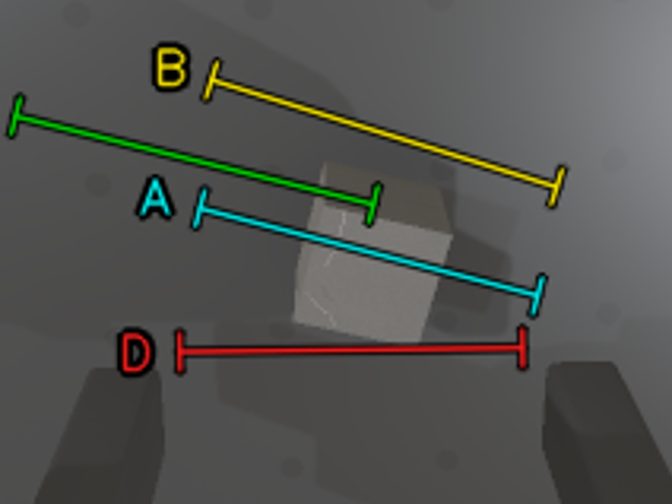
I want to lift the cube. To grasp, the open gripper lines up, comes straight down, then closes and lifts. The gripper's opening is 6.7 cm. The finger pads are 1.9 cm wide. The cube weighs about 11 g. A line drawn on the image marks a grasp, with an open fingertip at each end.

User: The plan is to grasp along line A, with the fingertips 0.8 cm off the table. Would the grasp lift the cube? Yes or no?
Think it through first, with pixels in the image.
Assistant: Open fingertips: (200, 208) and (537, 295)
Way in: clear.
The fingers overlap it by 1.5 cm from their tips.
Width at the pads: 2.2 cm
Once gripped, the pads press on it head-on.
Weight: about 11 g
Center of mass: (369, 251), 0.2 cm horizontally from the middle of where it's gripped
The pads can hold that.
Answer: Yes
